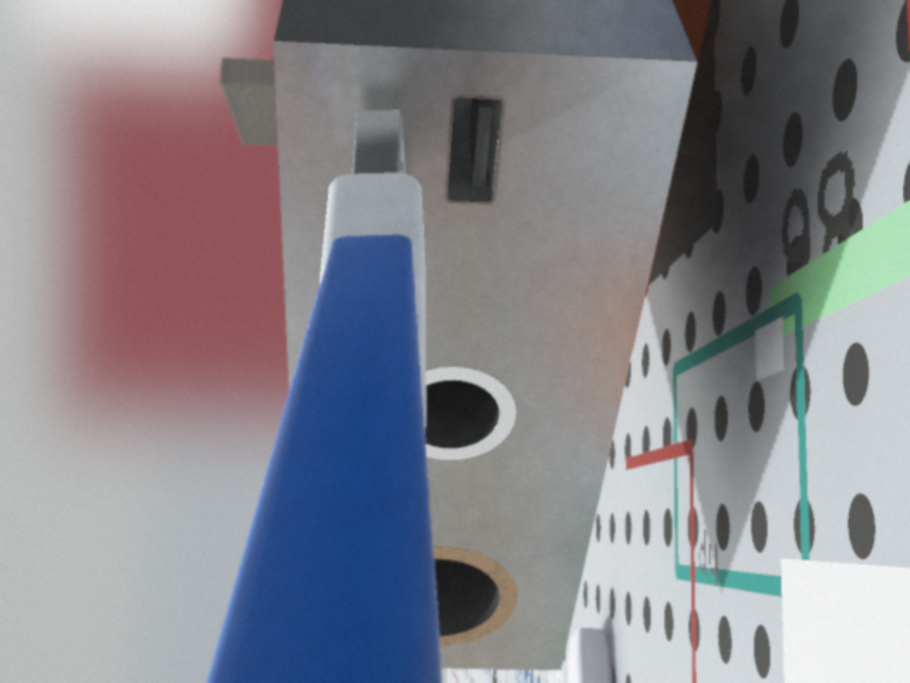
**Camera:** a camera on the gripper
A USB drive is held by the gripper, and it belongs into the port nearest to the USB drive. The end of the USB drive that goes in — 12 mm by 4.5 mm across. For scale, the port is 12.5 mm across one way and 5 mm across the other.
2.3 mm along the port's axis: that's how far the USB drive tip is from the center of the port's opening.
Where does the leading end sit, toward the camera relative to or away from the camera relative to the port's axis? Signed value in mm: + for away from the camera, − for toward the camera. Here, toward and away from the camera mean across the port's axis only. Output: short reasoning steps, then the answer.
Leading end at [382, 158], port at [474, 151]
Gap along the axis ≈ 2.3 mm
Pushed straight in, it lands at [383, 146]
Its miss has a component of 5.3 px toward the camera
Scale that way ≈ 8.3 px/mm
Offset = 5.3 / 8.3 = 0.6 mm
So: -0.6

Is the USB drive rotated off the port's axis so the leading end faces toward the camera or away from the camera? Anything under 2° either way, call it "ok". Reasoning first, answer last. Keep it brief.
If it were straight, the USB drive would be seen about 31° from end-on
It's seen about 36° from end-on
Its back end leans 36 - 31 = 5° away from the camera, so its leading end points toward the camera
So: Toward

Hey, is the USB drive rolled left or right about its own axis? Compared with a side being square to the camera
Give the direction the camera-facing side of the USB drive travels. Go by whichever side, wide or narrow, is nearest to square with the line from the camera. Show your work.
Across its leading end, its midline runs from [361, 159] to [404, 157]
Square to the camera, that would run from [361, 157] to [404, 159]
So it's rolled about 6° left
So: Left

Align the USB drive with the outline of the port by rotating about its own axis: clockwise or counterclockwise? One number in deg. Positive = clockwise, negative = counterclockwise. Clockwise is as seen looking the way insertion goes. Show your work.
Across its leading end, its midline runs from [361, 159] to [404, 157]
Matched to the port, that would run from [361, 157] to [404, 159]
So it's rolled about 5° counterclockwise
So: 5

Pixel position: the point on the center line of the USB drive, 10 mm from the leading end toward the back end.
[380, 219]

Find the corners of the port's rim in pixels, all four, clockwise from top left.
[454, 97], [503, 99], [492, 202], [446, 200]

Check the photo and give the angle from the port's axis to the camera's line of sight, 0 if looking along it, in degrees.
31

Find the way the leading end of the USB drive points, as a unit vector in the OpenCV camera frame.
[-0.02, -0.71, 0.71]

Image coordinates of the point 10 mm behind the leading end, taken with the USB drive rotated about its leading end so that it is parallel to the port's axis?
[380, 213]
